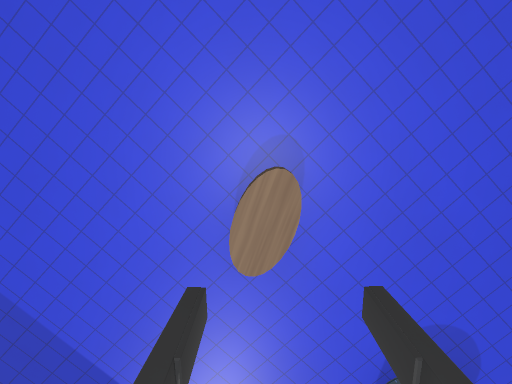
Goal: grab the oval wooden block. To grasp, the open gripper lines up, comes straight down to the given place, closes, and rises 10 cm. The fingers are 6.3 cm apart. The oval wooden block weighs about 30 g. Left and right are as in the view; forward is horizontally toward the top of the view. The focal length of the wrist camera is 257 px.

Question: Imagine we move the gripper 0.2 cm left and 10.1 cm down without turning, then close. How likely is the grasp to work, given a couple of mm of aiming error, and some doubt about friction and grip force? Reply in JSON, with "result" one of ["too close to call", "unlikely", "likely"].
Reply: {"result": "too close to call"}

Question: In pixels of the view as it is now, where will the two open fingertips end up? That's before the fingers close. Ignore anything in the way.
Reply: (230, 224) and (309, 223)

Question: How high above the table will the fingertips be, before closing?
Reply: 0.4 cm

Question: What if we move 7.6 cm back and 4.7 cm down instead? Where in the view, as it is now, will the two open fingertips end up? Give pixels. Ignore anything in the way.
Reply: (225, 363) and (323, 363)

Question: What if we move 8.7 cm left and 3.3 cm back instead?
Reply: (9, 369) and (153, 369)

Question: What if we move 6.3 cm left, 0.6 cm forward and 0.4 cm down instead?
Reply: (58, 282) and (207, 282)

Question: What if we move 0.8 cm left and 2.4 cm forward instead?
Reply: (184, 247) and (347, 246)
